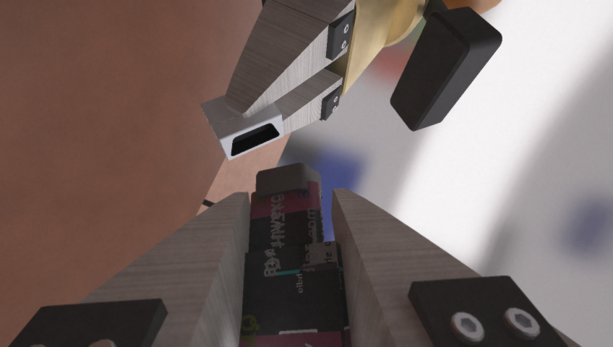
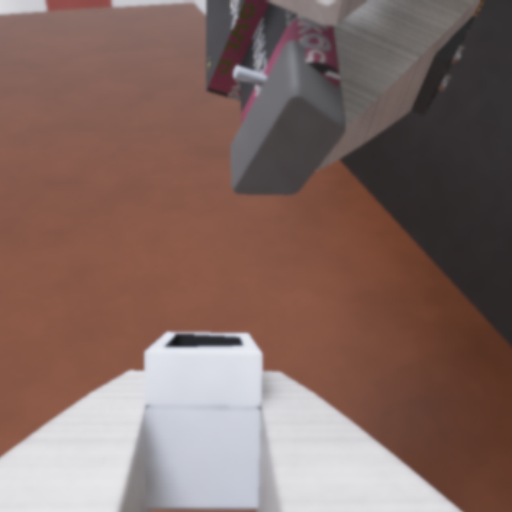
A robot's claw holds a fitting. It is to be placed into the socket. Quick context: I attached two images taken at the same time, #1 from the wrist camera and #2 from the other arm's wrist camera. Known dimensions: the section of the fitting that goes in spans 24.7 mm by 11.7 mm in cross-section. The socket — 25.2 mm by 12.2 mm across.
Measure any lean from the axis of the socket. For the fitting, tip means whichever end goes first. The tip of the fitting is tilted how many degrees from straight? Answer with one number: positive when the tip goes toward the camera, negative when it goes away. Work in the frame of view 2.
+27°
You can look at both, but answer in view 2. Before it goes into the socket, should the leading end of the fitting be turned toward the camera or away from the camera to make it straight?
away
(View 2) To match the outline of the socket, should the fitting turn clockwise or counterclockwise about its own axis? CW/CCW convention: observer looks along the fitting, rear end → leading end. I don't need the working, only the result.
clockwise
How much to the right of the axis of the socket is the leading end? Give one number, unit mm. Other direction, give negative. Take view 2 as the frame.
13.2
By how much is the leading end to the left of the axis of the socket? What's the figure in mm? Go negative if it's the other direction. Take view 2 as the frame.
-13.2
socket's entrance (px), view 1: (254, 138)
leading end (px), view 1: (284, 173)
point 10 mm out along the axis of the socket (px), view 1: (264, 154)
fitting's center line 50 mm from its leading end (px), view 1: (287, 329)
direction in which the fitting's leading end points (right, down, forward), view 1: [-0.07, -0.88, 0.46]
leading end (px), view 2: (289, 157)
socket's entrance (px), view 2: (206, 340)
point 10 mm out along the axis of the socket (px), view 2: (207, 280)
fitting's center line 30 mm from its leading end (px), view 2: (279, 25)
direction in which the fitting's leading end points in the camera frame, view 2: [0.03, 0.94, -0.35]
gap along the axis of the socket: 30.2 mm
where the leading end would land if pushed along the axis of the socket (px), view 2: (284, 341)
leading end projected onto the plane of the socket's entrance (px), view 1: (250, 118)
